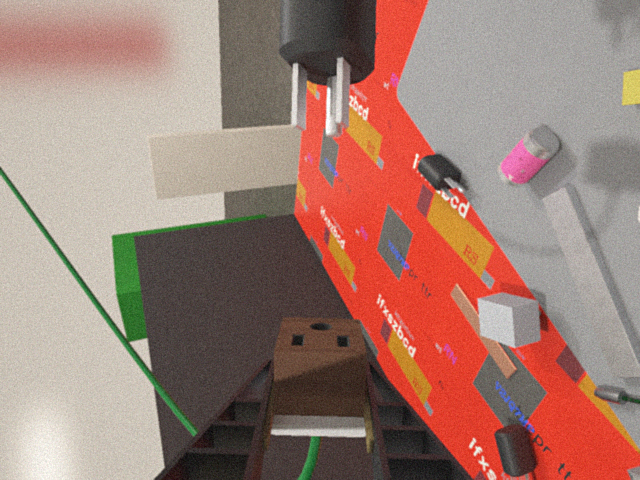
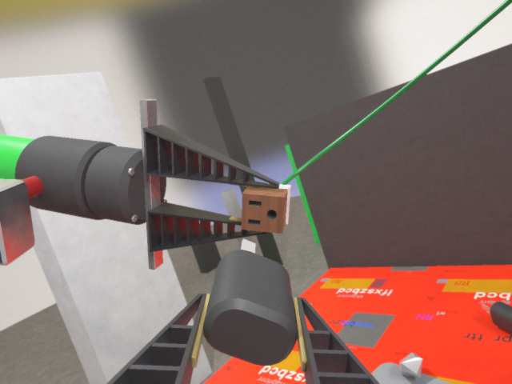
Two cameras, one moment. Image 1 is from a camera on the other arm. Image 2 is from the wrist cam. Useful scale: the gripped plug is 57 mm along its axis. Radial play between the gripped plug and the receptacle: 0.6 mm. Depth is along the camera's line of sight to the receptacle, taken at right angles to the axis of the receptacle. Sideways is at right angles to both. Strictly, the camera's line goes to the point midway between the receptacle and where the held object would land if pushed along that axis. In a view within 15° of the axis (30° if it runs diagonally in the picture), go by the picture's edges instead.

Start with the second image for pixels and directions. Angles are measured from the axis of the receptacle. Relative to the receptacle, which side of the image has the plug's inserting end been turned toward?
Left
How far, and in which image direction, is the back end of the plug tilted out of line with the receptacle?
9° to the right
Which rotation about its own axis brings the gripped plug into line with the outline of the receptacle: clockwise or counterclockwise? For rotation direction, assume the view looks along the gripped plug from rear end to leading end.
Counterclockwise
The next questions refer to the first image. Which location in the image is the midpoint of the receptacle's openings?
[320, 333]
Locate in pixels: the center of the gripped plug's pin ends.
[326, 131]
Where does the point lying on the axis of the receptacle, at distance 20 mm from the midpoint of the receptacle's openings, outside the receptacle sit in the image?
[322, 266]
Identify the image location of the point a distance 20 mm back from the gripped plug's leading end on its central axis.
[328, 60]
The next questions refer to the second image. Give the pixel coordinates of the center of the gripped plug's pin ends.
[253, 257]
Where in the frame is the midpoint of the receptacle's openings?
[262, 213]
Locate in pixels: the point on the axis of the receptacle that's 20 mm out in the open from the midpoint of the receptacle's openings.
[256, 225]
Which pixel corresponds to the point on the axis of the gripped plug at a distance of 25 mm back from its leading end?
[252, 285]
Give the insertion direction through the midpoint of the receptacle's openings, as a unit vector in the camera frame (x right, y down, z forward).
[0.18, -0.29, 0.94]
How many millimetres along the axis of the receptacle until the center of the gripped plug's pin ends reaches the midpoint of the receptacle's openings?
57.7 mm
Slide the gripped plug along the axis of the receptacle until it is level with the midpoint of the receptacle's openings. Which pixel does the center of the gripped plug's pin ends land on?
[270, 215]
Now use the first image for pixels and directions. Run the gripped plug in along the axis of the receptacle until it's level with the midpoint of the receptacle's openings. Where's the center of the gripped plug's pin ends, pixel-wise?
[322, 327]
